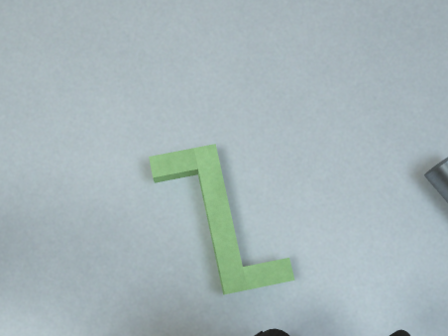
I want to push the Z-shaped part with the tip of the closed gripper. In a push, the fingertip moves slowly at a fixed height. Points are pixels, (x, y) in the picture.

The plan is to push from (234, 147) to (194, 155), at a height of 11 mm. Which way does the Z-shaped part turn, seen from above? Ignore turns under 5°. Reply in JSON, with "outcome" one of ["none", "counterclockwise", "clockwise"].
{"outcome": "counterclockwise"}
